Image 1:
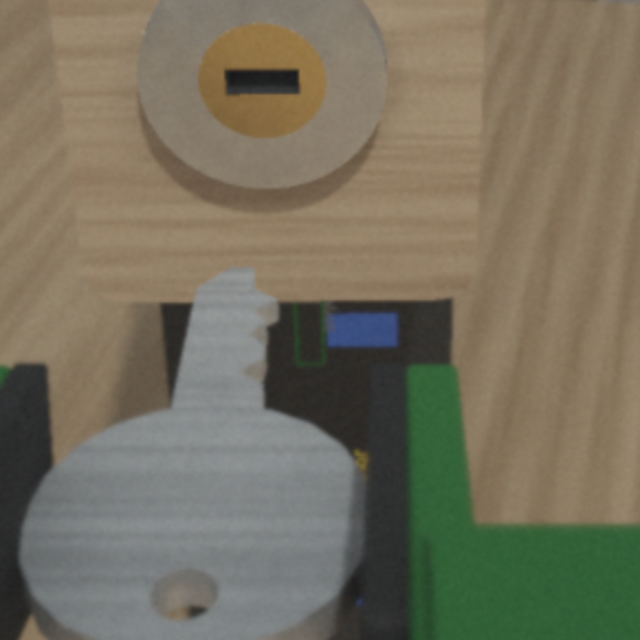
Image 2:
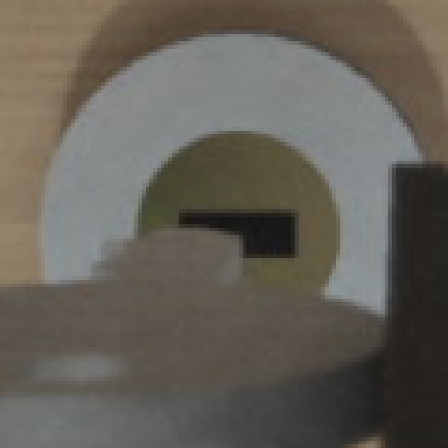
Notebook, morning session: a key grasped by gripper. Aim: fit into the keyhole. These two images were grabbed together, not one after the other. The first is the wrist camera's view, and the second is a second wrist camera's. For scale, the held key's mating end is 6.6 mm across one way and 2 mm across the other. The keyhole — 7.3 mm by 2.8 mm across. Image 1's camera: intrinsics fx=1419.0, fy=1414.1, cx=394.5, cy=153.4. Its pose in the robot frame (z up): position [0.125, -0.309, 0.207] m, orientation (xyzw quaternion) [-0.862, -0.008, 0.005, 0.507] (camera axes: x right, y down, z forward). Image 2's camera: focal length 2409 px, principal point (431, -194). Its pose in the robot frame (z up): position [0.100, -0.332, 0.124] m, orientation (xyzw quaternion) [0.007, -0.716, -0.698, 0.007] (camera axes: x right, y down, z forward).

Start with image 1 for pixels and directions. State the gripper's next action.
Shift the key 0.7 mm to the left and 3.6 mm nearer to the camera. Then slide it straight in.
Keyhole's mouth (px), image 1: (262, 81)
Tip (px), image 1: (242, 277)
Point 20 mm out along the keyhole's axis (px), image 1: (247, 184)
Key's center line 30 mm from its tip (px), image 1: (197, 545)
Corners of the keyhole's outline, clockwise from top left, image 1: (224, 69), (299, 68), (300, 94), (225, 94)
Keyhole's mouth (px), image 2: (237, 233)
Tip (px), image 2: (179, 248)
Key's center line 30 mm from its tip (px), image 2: (93, 379)
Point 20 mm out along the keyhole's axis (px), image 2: (201, 291)
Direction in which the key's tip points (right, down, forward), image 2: [0.00, 0.02, 1.00]
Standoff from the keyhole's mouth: 28.8 mm
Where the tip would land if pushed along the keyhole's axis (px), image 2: (236, 173)
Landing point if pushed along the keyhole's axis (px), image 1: (265, 114)
